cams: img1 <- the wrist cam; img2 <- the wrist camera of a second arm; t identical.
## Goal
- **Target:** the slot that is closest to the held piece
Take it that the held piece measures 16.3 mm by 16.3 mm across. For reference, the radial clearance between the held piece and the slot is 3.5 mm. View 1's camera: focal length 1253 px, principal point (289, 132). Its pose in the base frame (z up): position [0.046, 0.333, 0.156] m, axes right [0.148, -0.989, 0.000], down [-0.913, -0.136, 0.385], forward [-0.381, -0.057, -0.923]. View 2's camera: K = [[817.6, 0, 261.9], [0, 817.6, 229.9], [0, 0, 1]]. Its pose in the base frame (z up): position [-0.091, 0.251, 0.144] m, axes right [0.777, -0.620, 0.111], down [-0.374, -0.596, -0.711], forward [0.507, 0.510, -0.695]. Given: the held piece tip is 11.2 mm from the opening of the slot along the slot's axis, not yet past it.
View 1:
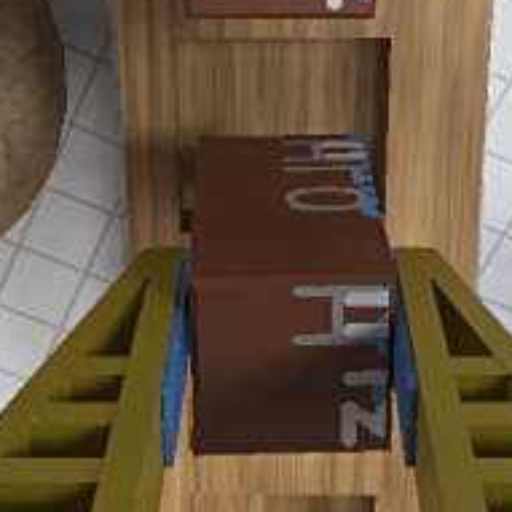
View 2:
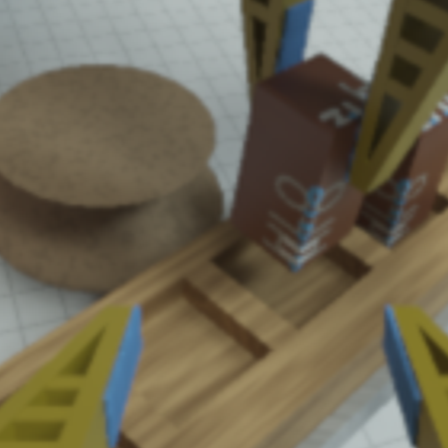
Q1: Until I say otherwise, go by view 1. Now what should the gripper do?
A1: Tilt the held piece's rear end 2.3° left and 2.1° farther from the camera, pivoting on its tip. Move the held piece 2.9 mm closer to the camera. Then guide it straight in.
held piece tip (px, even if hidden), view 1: (279, 207)
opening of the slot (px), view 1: (282, 139)
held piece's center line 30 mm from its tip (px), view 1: (292, 358)
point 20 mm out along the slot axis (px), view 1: (281, 220)
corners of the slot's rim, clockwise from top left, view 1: (172, 38), (391, 38), (384, 233), (180, 233)
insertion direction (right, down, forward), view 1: [0.00, -0.39, 0.92]
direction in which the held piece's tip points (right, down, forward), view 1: [-0.04, -0.35, 0.94]
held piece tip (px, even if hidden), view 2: (289, 230)
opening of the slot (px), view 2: (292, 264)
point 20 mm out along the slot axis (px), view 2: (307, 188)
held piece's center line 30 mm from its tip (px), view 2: (324, 98)
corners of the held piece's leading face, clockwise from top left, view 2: (232, 225), (286, 192), (345, 235), (293, 272)
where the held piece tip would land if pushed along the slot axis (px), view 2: (281, 271)
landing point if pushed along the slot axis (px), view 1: (280, 163)
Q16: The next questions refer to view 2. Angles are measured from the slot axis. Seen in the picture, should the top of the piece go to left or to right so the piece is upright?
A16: left
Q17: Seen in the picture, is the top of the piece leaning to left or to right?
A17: right
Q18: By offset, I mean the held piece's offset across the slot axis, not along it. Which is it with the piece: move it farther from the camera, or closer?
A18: Move it farther from the camera, 2.3 mm.
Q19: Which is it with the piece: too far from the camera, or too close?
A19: Too close to the camera, 2.3 mm.
